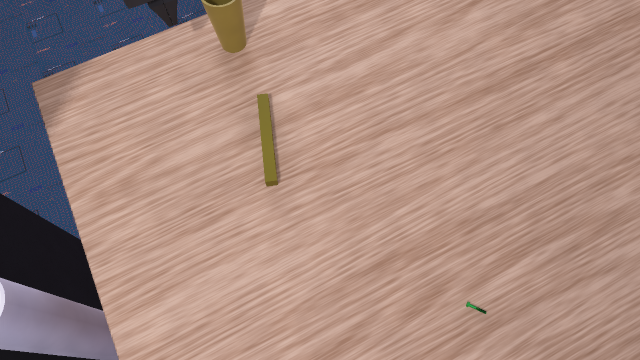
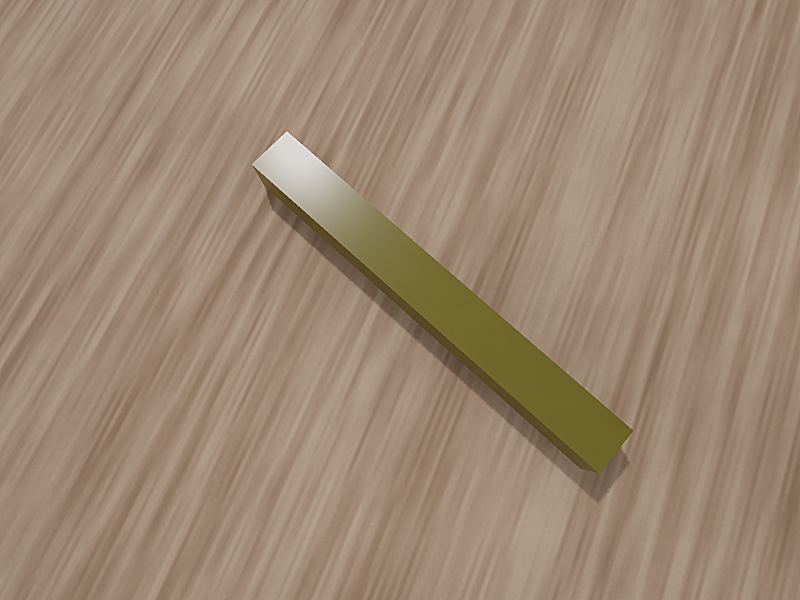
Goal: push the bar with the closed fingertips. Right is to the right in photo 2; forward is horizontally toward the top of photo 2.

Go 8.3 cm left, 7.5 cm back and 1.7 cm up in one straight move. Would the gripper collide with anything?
Yes.
